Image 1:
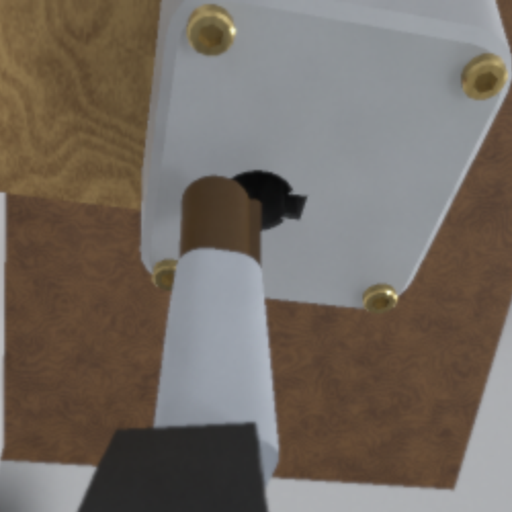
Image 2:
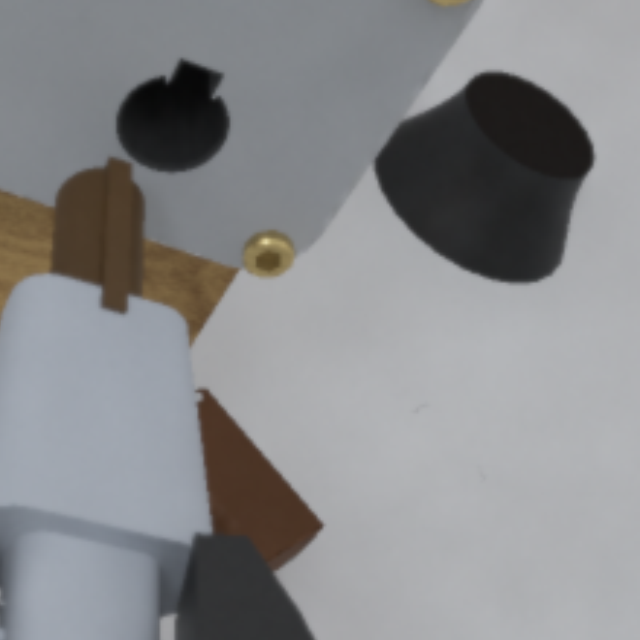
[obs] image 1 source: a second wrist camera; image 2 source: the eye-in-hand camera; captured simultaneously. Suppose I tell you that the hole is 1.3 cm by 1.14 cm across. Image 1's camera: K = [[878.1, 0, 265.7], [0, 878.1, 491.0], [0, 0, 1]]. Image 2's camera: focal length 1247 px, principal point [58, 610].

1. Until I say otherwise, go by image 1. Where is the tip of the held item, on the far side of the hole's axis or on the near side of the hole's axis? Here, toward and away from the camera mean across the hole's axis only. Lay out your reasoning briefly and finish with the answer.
Image 1: tip at [215, 200], hole at [256, 202]
Image 2: tip at [100, 201], hole at [172, 125]
Let g be the gap along the axis, d the offset away from image 1's camera, and s the offset to the right in image 1
s ≈ -6.3 mm
In image 1 it looks -0.6 mm out along the axis: 0.67 g + 0.74 d + 0.02 s = -0.6
In image 2 it looks -7.7 mm across the axis (right is positive): 0.99 d + 0.15 s = -7.7
Solving: g = 6.8 mm, d = -6.8 mm
Answer: near side
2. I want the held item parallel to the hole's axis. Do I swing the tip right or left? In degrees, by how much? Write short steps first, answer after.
Tip at [215, 200]
30 mm back along its center line: [211, 364]
If it were straight, that would be at [220, 359]
The difference has a component of 9.2 px left
At about 7.49 px/mm, that's 9.2 / 7.49 = 1.2 mm
Its back end leans asin(1.2 / 30) = 2° that way, so its tip points right
Answer: 2° left
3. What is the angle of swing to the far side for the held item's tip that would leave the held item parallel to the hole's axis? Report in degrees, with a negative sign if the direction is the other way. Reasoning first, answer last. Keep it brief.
If it were straight, the held item would be seen about 42° from end-on
It's seen about 44° from end-on
Its back end leans 44 - 42 = 2° to the far side, so its tip points to the near side
Answer: +2
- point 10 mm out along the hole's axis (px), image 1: [258, 247]
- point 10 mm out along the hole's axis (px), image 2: [169, 185]
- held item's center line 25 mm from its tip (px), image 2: [91, 374]
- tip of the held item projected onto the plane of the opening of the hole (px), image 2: [103, 162]
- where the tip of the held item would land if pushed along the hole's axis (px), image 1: [214, 169]
